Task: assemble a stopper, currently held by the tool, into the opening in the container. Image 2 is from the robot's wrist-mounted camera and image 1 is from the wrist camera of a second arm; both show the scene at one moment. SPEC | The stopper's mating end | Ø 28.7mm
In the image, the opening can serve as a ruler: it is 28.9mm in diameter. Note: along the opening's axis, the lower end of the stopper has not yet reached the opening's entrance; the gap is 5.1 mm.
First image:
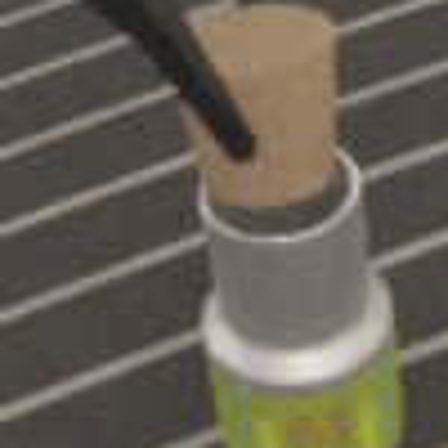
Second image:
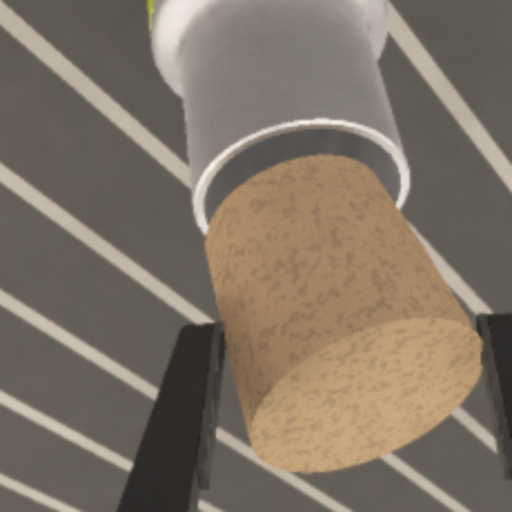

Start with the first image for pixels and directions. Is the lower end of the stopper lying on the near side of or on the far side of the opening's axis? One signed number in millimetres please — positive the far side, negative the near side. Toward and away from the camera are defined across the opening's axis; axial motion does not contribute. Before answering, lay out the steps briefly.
The first image: leading end at (268, 172), opening at (278, 185)
The second image: leading end at (296, 222), opening at (303, 198)
Let g be the gap along the axis, d the offset away from the first image's camera, and s the offset to the right in the first image
s ≈ -1.6 mm
In the first image it looks 2.9 mm out along the axis: 0.76 g + 0.65 d = 2.9
In the second image it looks -1.7 mm across the axis (right is positive): 1.0 d + 0.08 s = -1.7
Solving: g = 5.2 mm, d = -1.6 mm
So: -1.6
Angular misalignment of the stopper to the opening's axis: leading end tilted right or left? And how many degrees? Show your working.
Leading end at (268, 172)
20 mm back along its center line: (257, 80)
If it were straight, that would be at (256, 90)
The difference has a component of 2.2 px right
At about 5.42 px/mm, that's 2.2 / 5.42 = 0.4 mm
Its tail end leans asin(0.4 / 20) = 1° that way, so its leading end points left
So: 1° left
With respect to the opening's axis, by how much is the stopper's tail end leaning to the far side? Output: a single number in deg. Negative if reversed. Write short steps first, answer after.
If it were straight, the stopper would be seen about 50° from end-on
It's seen about 60° from end-on
Its tail end leans 60 - 50 = 10° to the far side, so its leading end points to the near side
So: +10
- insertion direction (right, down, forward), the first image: [0.10, 0.62, 0.78]
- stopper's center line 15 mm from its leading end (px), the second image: (332, 308)
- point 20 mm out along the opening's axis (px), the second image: (326, 315)
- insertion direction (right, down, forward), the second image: [-0.17, -0.66, 0.73]
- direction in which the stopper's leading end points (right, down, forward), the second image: [-0.34, -0.62, 0.71]
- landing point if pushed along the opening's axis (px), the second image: (290, 194)
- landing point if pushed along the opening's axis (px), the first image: (271, 191)
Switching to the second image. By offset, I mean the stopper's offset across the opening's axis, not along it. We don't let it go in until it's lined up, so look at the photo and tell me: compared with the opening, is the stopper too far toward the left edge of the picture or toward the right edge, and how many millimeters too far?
Toward the left edge, 1.7 mm
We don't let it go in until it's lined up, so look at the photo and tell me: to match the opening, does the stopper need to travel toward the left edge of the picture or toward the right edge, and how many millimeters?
Toward the right edge, 1.7 mm
